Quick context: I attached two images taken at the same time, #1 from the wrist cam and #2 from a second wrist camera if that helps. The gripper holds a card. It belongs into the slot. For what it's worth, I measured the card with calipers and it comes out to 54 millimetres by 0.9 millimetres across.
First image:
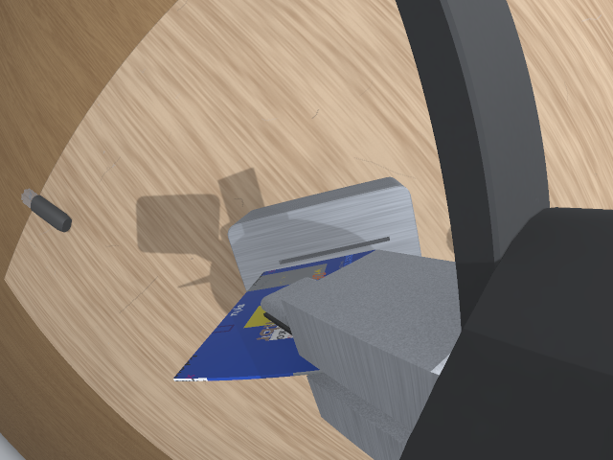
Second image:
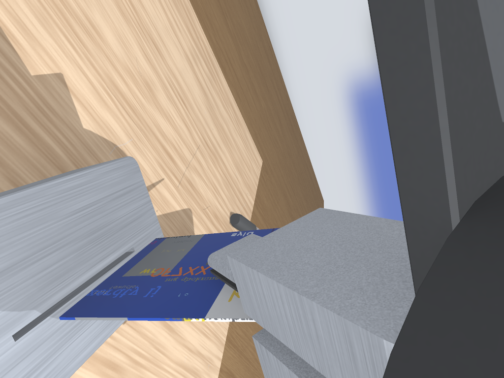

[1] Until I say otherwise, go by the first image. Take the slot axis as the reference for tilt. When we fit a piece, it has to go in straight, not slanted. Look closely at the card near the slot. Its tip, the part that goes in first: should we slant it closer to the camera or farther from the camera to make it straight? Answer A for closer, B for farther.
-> A
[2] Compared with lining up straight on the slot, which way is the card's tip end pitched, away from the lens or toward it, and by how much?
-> Away from the lens, 2°
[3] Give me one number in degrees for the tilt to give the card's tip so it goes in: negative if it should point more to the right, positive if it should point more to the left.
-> +4°
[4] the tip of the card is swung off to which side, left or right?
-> right
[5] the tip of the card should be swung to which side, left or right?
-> left
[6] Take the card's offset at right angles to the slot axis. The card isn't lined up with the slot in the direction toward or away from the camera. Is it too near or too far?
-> Too far
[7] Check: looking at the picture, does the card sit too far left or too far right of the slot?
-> Too far left
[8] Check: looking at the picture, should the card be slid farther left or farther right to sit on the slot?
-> Farther right
